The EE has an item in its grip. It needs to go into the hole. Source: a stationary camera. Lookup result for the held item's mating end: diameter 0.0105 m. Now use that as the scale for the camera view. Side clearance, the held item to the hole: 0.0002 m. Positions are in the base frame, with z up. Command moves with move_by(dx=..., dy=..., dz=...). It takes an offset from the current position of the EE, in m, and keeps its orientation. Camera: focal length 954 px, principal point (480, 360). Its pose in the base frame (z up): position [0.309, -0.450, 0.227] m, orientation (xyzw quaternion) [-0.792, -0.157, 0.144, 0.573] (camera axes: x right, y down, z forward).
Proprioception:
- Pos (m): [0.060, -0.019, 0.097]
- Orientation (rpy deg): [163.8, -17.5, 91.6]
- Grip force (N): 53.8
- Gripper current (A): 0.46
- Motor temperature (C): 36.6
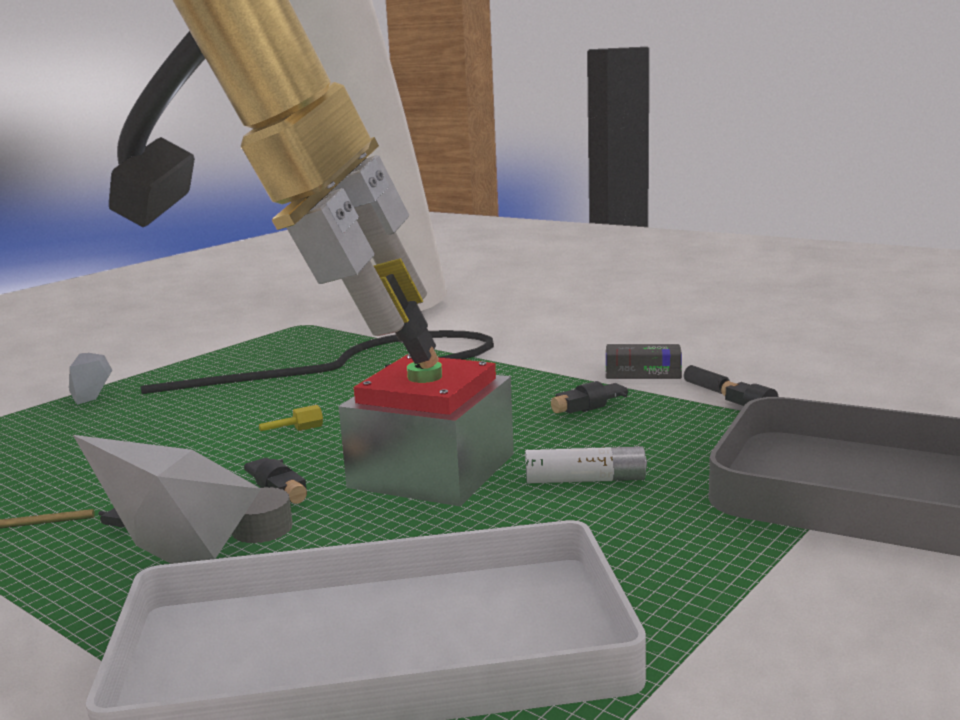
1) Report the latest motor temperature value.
36.6 C
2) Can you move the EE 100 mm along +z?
move_by(dx=0.000, dy=0.000, dz=0.100)
